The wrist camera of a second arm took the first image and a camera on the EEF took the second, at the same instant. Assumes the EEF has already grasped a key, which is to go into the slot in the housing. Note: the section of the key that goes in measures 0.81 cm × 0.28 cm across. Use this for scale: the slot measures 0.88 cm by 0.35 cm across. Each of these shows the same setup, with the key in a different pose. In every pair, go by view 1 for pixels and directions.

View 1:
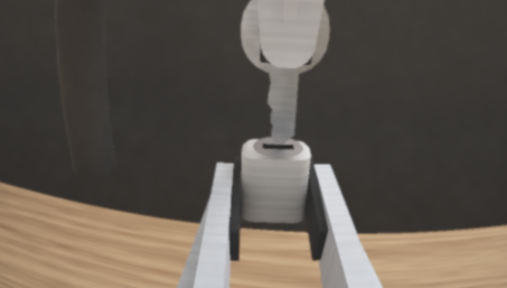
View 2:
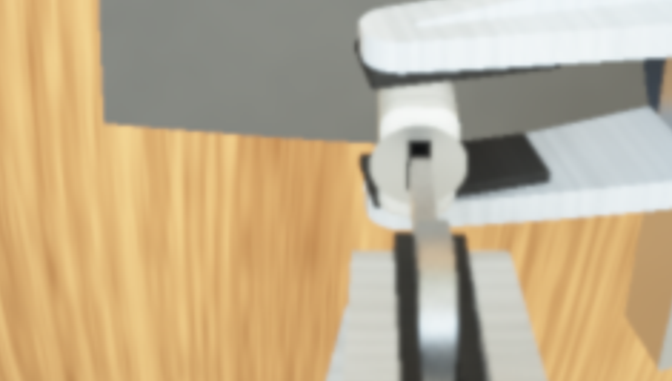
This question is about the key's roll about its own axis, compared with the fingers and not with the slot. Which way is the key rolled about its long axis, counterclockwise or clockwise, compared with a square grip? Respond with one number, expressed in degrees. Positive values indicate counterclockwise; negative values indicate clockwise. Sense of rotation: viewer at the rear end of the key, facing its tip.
0

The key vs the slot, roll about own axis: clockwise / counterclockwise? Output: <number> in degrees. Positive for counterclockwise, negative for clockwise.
0

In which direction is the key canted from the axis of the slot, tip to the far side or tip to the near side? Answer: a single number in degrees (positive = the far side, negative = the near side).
0

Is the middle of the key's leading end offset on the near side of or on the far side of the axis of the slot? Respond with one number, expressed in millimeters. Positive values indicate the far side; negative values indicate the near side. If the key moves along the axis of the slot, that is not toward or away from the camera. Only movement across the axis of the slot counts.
0.0

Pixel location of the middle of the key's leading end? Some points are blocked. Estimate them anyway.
(278, 142)

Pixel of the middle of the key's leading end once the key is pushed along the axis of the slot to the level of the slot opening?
(278, 146)

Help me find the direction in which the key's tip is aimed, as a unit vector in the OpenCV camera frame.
[-0.04, 0.97, 0.24]

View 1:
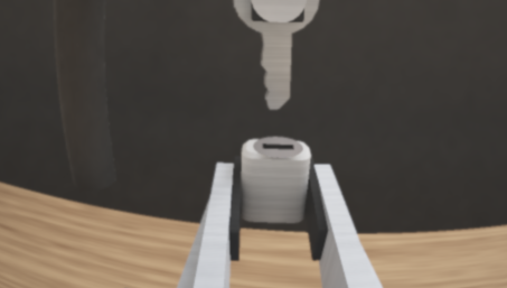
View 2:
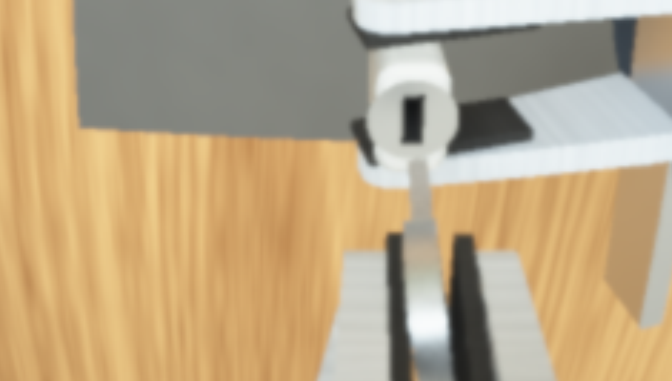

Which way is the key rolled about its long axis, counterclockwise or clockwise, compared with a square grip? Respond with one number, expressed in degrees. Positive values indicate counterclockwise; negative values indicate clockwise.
9

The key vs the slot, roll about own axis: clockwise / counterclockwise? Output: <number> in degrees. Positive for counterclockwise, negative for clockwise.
9

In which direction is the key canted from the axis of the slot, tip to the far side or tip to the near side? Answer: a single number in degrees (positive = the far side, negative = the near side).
-3

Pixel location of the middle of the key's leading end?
(273, 107)

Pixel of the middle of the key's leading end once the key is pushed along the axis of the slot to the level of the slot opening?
(271, 146)

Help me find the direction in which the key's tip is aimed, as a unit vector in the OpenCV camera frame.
[-0.02, 0.98, 0.18]

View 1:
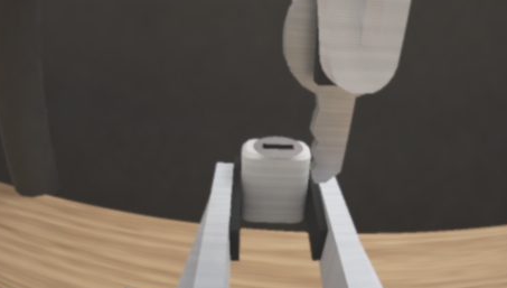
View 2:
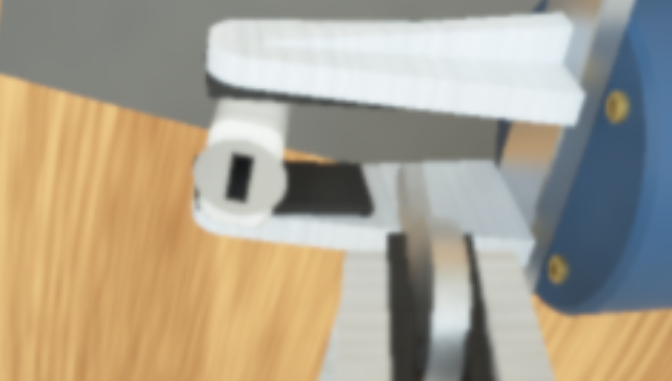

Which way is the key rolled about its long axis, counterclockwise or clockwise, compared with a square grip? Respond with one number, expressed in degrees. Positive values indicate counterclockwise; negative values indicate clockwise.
-7

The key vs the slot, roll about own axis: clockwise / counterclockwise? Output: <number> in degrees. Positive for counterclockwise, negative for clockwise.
5

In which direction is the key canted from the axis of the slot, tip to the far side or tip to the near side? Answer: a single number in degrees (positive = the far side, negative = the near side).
2

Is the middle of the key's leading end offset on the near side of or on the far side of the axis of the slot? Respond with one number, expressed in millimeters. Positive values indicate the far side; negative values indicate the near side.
-22.5

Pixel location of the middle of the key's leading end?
(318, 179)

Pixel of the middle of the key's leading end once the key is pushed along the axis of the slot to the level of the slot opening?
(317, 191)

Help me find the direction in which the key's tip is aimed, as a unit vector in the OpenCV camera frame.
[-0.10, 0.95, 0.28]

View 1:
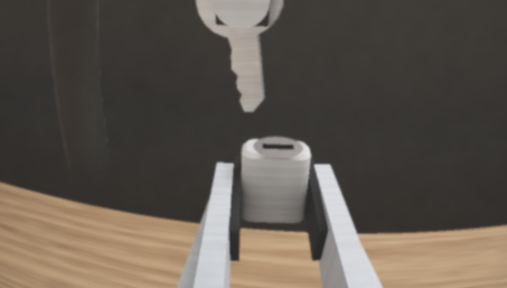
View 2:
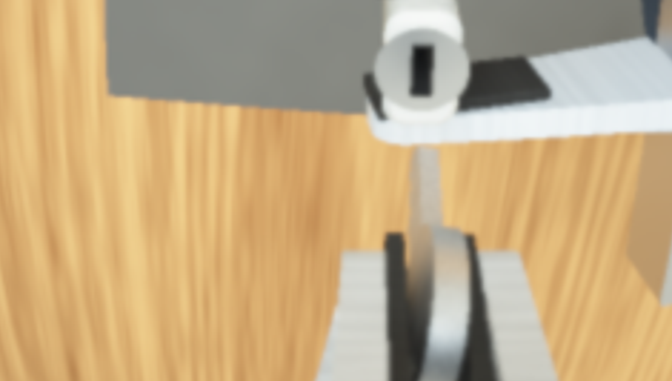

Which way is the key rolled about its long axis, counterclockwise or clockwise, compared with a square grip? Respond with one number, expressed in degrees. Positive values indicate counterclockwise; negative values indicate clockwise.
-10

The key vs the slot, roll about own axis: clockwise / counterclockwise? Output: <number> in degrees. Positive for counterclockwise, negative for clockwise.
-10

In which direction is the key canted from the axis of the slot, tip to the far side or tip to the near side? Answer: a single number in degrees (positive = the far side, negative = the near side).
-1

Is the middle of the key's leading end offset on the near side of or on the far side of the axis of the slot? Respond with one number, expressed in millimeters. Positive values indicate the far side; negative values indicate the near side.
0.1

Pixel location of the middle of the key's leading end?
(249, 109)

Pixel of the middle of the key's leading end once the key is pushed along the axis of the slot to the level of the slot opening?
(248, 145)

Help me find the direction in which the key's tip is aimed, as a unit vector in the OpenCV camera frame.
[0.08, 0.97, 0.22]

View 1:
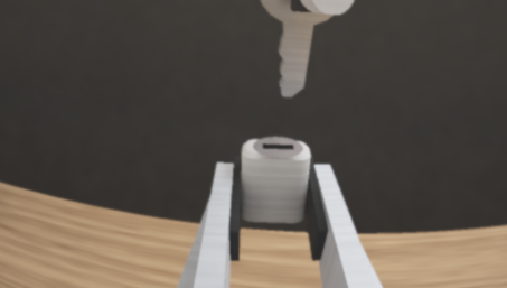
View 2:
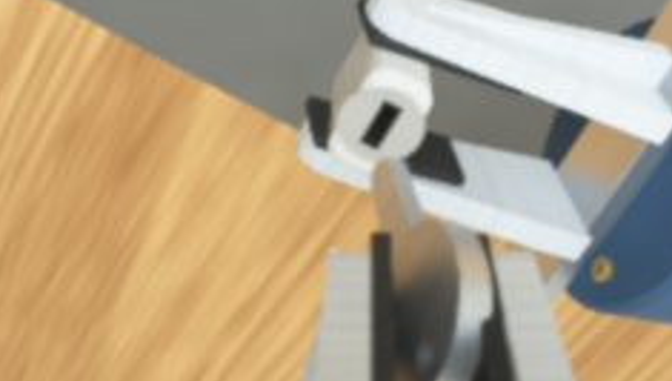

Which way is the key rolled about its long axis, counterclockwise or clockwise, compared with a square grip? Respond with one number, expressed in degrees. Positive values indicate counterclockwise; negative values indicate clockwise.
-21

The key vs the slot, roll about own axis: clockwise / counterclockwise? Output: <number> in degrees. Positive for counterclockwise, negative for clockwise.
6

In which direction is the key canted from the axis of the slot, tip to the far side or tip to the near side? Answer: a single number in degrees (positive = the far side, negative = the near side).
8

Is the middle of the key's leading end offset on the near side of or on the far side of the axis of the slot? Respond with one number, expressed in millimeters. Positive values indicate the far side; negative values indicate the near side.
0.8

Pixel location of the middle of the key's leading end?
(286, 94)

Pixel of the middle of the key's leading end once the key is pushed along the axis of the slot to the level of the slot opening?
(282, 146)

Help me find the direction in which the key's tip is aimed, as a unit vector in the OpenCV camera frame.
[-0.11, 0.92, 0.38]
